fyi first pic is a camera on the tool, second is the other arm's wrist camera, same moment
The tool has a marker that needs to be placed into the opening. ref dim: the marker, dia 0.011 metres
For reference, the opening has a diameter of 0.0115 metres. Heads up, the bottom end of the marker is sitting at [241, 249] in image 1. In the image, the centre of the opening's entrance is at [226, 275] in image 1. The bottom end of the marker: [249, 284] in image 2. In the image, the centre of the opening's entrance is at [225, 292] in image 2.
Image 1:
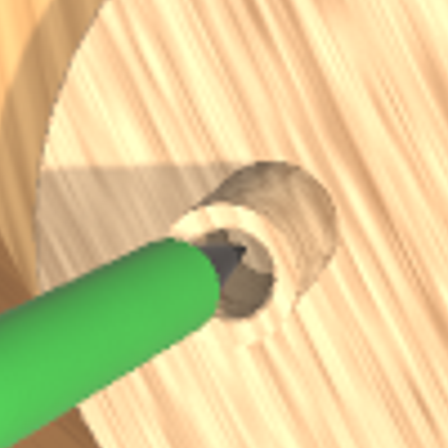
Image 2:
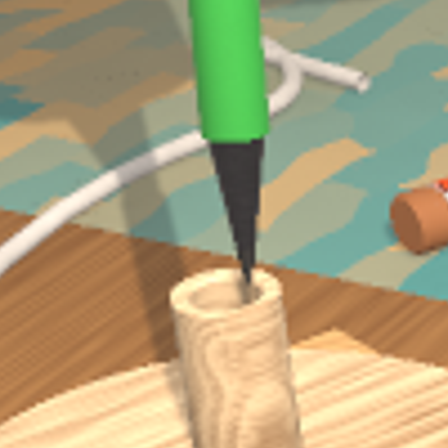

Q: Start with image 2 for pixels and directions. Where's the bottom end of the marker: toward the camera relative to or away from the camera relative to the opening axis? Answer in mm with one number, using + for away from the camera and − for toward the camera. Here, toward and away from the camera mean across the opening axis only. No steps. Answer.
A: -2.2

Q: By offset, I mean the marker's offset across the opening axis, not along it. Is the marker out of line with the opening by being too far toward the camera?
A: Yes

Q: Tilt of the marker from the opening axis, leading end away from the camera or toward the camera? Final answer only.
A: Toward

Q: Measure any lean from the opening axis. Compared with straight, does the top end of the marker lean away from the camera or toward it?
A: away

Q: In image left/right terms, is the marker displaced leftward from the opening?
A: No

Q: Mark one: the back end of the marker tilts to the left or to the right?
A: right

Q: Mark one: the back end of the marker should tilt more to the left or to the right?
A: left

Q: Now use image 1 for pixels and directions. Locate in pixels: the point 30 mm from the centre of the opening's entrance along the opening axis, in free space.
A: [164, 340]

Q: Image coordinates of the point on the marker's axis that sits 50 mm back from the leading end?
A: [89, 332]

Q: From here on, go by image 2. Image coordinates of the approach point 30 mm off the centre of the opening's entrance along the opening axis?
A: [199, 119]

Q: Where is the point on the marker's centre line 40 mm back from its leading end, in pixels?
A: [226, 41]

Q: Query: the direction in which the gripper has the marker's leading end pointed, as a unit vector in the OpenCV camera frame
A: [0.11, 0.98, 0.14]

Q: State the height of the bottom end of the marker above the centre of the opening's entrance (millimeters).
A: 2.1 mm

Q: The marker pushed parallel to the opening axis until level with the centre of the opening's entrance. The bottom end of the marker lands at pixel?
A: [250, 296]

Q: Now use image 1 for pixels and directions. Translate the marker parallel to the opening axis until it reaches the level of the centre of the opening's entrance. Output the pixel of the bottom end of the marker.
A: [245, 245]
